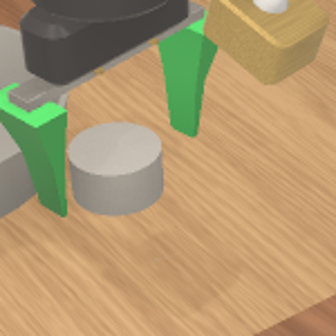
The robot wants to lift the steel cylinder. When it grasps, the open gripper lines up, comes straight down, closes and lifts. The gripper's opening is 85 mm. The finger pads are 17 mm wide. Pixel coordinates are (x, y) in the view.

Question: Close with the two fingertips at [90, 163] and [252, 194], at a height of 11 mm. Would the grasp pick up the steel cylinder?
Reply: No.
